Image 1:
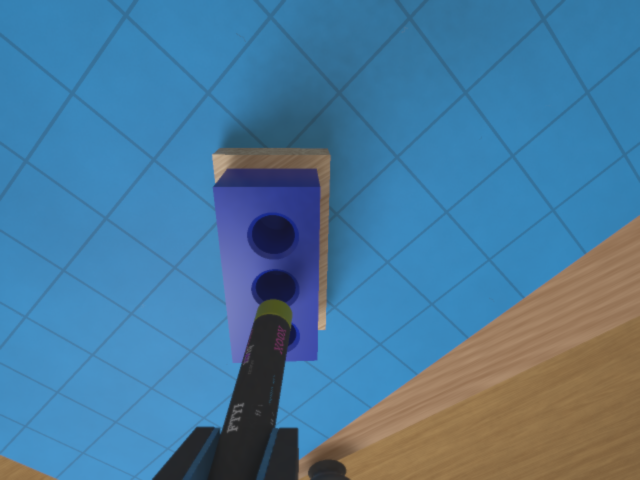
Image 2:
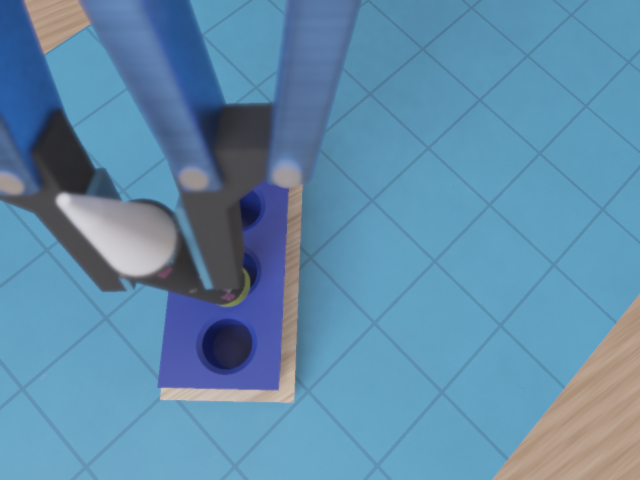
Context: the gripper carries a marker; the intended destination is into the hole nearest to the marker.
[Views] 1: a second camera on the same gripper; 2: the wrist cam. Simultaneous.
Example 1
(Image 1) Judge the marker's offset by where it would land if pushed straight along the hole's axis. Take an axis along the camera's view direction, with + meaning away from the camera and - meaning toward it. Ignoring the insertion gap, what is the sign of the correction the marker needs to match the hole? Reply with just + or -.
-

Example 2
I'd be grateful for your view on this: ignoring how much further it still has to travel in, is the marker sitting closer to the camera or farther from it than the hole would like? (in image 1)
farther

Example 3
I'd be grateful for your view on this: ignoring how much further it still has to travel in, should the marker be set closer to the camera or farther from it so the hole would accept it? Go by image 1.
closer

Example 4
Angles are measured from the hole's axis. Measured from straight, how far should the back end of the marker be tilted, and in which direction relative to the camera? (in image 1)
4°, toward the camera

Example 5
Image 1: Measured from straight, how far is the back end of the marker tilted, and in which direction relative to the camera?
4°, away from the camera

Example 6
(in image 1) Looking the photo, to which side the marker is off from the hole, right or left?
Right

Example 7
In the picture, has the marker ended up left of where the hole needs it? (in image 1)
No

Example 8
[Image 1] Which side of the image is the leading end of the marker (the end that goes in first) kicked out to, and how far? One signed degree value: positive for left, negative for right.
-5°
